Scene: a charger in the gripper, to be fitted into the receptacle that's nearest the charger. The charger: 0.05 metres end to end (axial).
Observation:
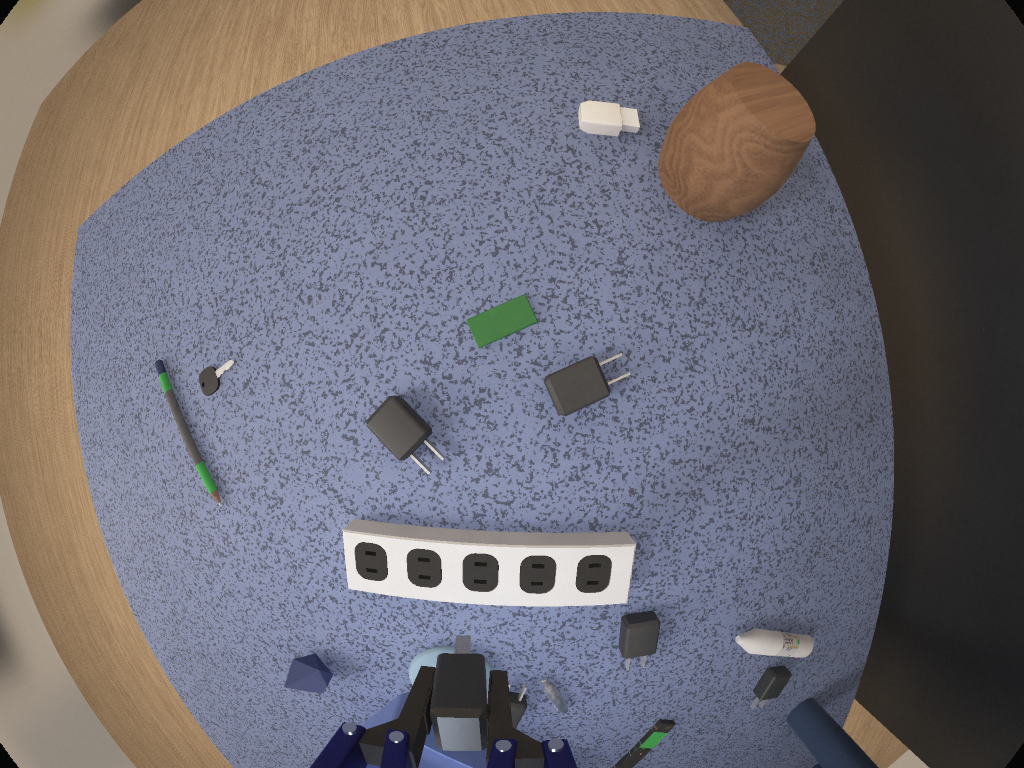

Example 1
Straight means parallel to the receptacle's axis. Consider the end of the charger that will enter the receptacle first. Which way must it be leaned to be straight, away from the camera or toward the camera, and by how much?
Away from the camera, 1.7°

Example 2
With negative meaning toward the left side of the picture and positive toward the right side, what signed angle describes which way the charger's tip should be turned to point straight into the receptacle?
+4.4°

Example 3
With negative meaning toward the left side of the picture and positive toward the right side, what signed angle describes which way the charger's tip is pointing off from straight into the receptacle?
-4.4°

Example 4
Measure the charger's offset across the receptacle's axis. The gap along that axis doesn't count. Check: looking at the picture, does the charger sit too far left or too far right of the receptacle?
Too far left

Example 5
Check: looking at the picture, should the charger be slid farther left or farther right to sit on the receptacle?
Farther right

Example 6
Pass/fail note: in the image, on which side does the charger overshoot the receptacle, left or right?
Left

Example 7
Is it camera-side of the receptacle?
Yes.

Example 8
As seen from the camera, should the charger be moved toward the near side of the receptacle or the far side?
far

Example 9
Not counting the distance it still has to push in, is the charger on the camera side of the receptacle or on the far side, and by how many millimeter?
On the camera side, 2.7 mm.
